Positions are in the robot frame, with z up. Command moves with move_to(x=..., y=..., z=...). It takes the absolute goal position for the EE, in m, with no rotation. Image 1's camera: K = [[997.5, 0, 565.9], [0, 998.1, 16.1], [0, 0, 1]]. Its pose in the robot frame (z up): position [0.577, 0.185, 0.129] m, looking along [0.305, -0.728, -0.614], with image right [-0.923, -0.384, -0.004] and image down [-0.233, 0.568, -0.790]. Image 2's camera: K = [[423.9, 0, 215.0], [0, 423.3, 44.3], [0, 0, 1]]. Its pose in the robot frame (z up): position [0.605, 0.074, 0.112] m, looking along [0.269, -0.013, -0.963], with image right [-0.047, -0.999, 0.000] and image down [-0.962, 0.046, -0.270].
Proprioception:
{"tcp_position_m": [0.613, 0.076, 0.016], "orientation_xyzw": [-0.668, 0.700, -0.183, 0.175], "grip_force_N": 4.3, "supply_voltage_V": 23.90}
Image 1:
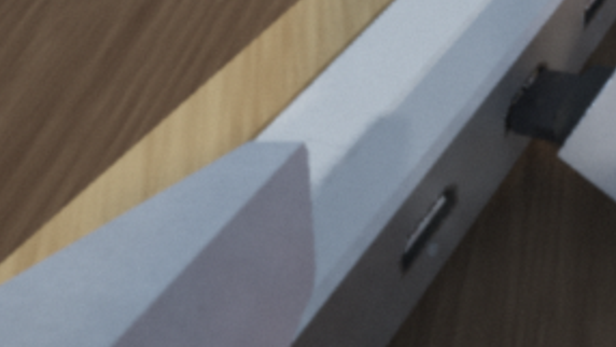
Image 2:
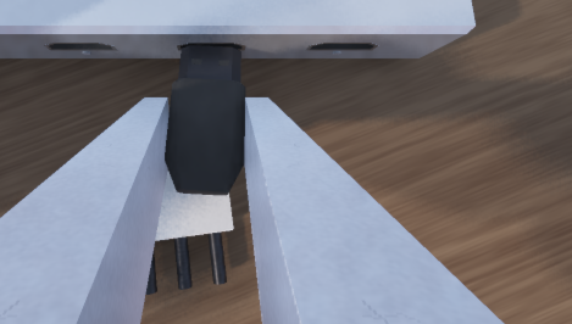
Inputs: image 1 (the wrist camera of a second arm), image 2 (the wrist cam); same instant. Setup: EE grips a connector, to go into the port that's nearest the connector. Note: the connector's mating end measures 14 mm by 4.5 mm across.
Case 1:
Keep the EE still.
move_to(x=0.613, y=0.076, z=0.016)
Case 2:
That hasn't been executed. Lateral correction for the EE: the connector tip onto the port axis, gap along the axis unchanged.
move_to(x=0.613, y=0.076, z=0.016)
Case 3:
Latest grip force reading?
4.3 N
